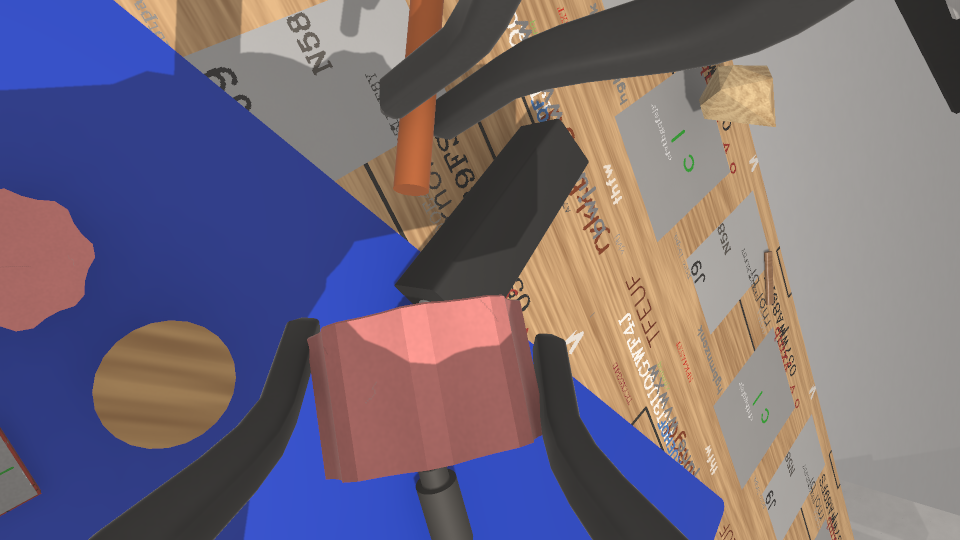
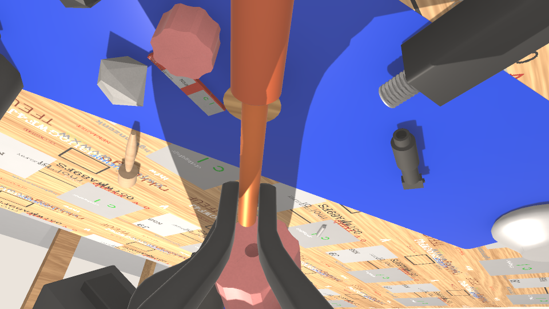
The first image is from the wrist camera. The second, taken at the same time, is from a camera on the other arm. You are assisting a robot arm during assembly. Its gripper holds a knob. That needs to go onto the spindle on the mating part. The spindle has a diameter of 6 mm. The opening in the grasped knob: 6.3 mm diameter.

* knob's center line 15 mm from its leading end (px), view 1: [431, 411]
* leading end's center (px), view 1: [415, 319]
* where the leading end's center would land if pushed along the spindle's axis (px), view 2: [256, 219]
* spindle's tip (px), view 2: [247, 218]
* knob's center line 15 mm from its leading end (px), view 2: [257, 273]
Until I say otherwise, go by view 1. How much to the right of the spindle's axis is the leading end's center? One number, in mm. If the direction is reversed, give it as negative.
2.5
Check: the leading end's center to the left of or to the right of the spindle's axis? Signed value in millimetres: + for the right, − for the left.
2.5
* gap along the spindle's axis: 21.5 mm
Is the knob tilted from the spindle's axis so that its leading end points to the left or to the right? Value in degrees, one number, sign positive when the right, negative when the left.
-14
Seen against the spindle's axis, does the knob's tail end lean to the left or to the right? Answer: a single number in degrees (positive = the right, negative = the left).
14
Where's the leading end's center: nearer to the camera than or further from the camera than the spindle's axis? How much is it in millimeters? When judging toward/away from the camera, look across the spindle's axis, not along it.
further, 1.8 mm
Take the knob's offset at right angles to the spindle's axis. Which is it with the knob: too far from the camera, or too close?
Too far from the camera, 1.8 mm.
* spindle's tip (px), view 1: [411, 190]
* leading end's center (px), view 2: [253, 250]
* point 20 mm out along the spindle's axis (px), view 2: [245, 247]
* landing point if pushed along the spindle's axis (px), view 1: [425, 194]
